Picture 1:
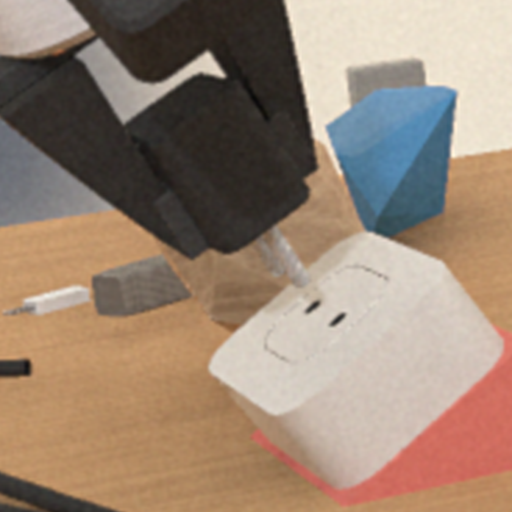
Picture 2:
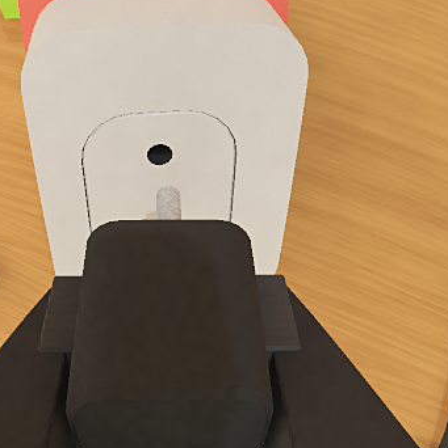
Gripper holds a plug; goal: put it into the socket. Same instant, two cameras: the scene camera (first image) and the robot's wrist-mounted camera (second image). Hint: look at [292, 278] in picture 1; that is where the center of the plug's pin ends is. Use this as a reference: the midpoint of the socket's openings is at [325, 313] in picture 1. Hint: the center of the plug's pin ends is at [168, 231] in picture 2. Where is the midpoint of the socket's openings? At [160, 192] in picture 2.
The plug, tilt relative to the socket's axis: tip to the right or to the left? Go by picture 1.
left
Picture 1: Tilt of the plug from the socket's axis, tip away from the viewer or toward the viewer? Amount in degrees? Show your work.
If it were straight, the plug would be seen about 72° from end-on
It's seen about 73° from end-on
Its back end leans 73 - 72 = 1° away from the viewer, so its tip points toward the viewer
Final answer: toward, 1°
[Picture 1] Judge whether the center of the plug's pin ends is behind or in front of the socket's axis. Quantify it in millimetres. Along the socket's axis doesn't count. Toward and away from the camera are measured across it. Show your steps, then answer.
Picture 1: tip at [292, 278], socket at [325, 313]
Picture 2: tip at [168, 231], socket at [160, 192]
Let g be the gap along the axis, d the offset away from picture 1's camera, and s the offset to the right in picture 1
s ≈ -0.7 mm
In picture 1 it looks 11.3 mm out along the axis: 0.95 g + 0.33 d = 11.3
In picture 2 it looks 7.8 mm out along the axis: 0.61 g + 0.77 d - 0.18 s = 7.8
Solving: g = 11.6 mm, d = 0.7 mm
Final answer: behind, 0.7 mm
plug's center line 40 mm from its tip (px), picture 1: [198, 139]
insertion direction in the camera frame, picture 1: [0.57, 0.70, 0.43]
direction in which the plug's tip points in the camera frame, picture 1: [0.50, 0.76, 0.41]
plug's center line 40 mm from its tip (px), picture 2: [169, 409]
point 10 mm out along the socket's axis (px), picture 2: [164, 223]
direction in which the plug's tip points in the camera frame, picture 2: [0.01, -0.76, 0.65]
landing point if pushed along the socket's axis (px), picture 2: [163, 195]
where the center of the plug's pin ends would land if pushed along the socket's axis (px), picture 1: [321, 314]
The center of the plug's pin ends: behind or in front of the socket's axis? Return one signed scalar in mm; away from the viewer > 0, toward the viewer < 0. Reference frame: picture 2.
1.0
